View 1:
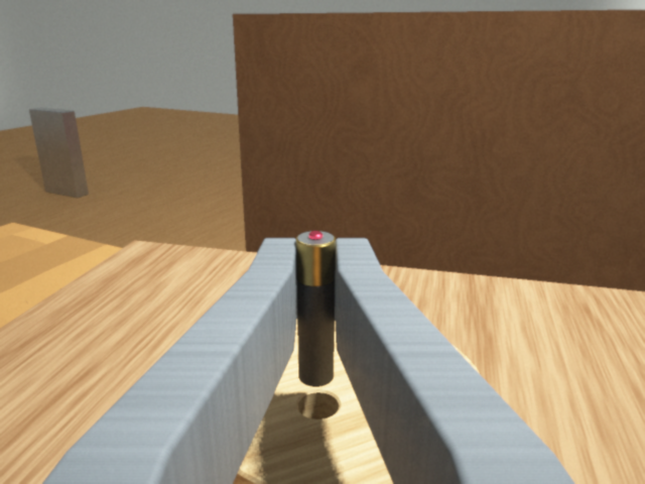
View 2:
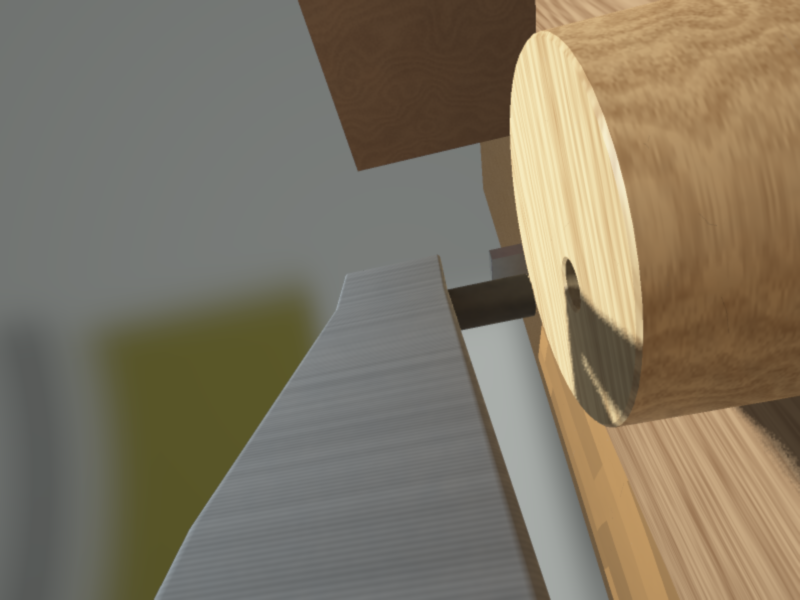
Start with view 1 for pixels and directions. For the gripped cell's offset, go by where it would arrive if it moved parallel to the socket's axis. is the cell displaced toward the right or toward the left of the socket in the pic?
toward the left
